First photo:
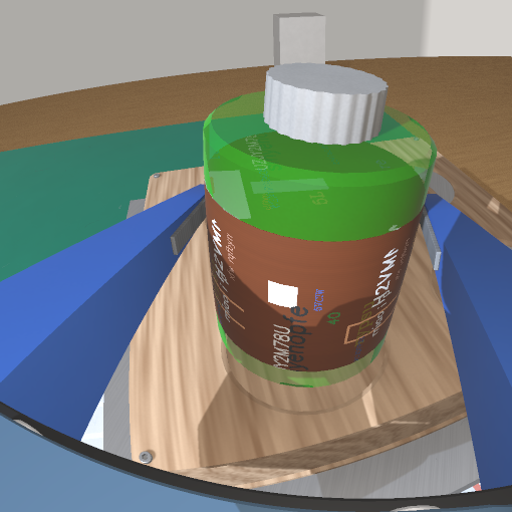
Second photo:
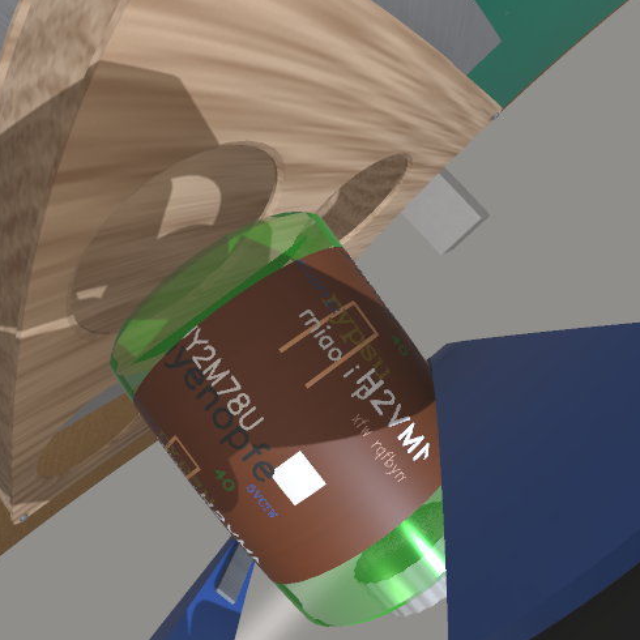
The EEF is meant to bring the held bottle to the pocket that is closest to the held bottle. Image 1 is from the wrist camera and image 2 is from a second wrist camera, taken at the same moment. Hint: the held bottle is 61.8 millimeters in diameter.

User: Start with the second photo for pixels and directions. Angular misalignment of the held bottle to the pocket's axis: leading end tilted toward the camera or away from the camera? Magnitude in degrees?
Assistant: toward, 4°
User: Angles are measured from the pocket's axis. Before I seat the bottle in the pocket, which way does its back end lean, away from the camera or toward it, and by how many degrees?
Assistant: Away from the camera, by 4 degrees.
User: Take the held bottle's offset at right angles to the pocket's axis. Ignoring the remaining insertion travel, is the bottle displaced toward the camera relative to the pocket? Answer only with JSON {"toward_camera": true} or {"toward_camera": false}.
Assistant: {"toward_camera": true}
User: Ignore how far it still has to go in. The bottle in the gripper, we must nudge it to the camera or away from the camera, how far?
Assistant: Away from the camera, 1.3 mm.
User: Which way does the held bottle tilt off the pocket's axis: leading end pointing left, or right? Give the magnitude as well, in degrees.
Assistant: right, 5°
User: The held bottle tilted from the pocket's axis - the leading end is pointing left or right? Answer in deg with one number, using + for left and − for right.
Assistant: -5
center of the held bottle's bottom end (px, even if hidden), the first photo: (302,319)
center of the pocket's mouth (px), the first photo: (304,339)
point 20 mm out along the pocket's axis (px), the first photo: (301,308)
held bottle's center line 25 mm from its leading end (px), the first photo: (306,270)
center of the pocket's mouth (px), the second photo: (182,249)
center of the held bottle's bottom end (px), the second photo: (214,291)
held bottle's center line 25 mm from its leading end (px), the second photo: (273,374)
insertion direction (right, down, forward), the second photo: [-0.67, -0.74, -0.06]
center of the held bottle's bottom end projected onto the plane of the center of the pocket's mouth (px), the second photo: (179,249)
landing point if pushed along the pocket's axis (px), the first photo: (304,342)
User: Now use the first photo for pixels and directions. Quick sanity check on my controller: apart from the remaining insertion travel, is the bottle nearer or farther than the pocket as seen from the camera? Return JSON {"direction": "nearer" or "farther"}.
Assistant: {"direction": "nearer"}
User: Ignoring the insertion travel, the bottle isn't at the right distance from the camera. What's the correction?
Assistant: Move it farther from the camera.
